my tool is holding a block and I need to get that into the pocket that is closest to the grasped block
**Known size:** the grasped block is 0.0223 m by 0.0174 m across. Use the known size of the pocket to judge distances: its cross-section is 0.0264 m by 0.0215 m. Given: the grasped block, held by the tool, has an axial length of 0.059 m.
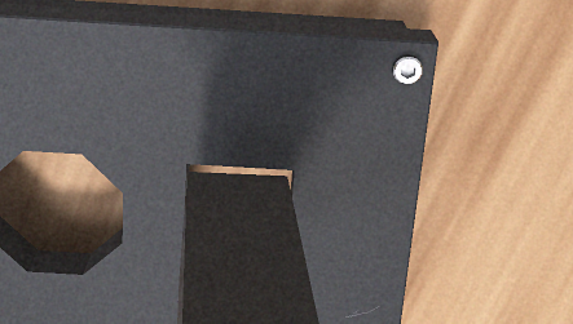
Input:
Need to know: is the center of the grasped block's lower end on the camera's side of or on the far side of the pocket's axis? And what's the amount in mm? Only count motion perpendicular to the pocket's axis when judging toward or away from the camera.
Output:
camera's side, 11 mm

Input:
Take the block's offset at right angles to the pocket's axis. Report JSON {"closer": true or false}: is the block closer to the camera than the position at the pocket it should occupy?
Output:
{"closer": true}

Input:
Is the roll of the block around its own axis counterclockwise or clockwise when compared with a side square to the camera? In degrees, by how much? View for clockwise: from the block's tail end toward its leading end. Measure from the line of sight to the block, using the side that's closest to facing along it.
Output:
clockwise, 8.2 degrees

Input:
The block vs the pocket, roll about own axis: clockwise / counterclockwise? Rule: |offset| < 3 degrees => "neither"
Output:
neither

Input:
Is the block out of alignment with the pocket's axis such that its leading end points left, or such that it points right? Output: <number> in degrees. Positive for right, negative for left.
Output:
-5.3

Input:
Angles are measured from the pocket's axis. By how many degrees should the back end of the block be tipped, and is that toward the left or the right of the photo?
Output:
5.3°, toward the left.
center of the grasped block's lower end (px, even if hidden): (232, 227)
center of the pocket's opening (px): (237, 225)
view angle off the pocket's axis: 32.4 degrees
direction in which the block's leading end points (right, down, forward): [-0.09, -0.30, 0.95]
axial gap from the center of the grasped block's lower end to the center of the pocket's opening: 18 mm
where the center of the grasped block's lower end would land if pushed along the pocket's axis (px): (236, 178)
